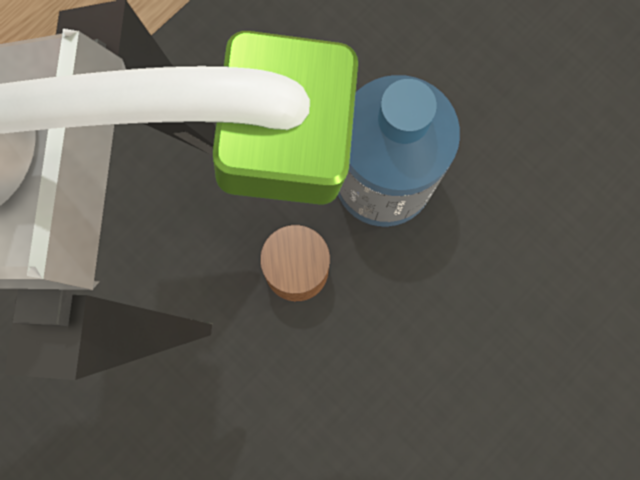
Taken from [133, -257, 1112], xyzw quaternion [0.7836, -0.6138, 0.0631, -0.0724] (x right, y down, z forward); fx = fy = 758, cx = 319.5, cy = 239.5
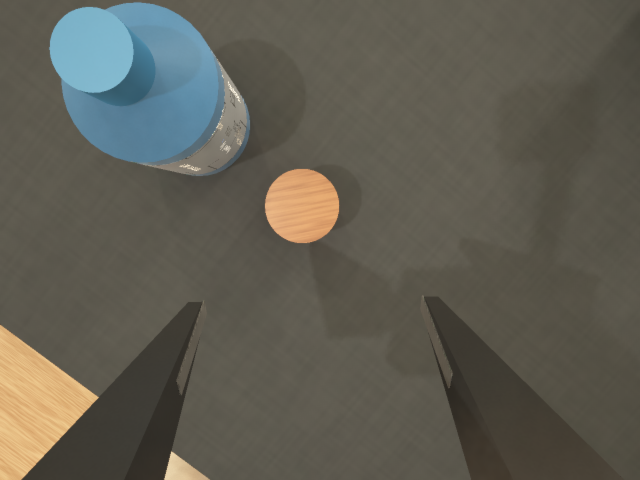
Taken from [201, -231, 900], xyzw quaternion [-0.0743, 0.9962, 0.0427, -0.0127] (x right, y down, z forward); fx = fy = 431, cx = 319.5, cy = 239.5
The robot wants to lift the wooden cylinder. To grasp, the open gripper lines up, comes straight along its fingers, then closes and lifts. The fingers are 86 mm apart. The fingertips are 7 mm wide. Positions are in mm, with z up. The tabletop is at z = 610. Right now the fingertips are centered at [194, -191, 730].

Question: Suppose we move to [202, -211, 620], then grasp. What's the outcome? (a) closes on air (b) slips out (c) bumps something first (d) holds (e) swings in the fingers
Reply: b
